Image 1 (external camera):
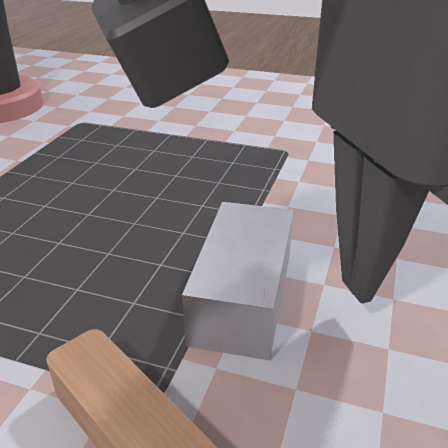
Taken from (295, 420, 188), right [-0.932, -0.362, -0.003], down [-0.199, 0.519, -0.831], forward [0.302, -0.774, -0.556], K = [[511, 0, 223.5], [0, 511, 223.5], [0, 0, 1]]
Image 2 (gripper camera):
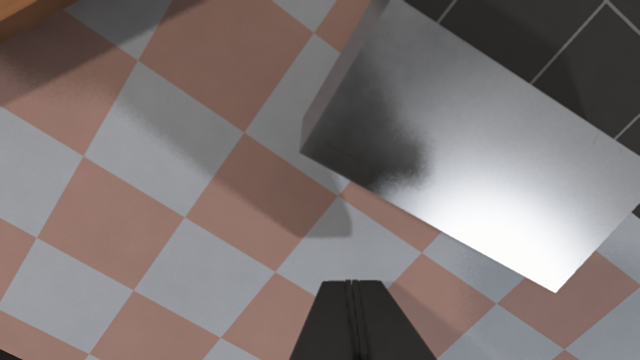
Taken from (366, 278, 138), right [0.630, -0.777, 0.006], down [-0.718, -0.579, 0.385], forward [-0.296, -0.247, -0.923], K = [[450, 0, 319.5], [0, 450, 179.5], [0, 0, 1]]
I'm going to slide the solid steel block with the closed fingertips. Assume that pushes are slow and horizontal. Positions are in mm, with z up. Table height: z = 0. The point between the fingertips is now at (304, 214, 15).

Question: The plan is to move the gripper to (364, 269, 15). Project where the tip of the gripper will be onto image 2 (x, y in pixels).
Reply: (338, 22)

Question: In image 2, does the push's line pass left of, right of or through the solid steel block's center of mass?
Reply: Left of it

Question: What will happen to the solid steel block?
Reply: It slides, and turns clockwise by about 35° (seen from above).
